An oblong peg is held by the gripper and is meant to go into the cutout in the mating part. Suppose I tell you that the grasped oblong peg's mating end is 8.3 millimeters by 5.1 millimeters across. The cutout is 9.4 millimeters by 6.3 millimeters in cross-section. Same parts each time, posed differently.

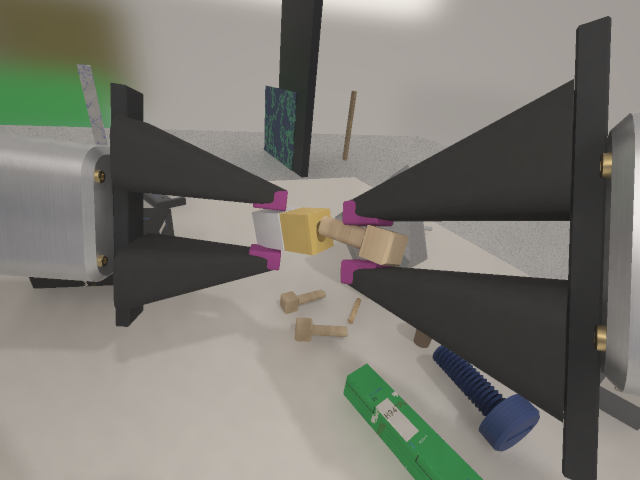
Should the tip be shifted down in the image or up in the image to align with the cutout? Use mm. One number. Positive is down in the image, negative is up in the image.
2.7

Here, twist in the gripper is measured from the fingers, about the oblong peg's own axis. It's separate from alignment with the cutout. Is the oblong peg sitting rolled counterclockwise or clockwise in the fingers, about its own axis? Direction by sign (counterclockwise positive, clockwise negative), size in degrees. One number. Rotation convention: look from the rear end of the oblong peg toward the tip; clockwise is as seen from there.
-5

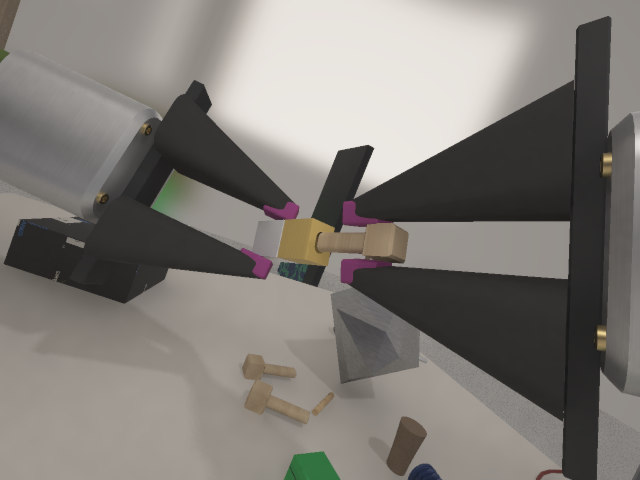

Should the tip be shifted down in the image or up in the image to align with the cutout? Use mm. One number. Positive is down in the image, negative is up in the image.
0.2

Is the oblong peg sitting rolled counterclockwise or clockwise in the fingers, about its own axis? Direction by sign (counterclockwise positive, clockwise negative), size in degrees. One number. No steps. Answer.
-13
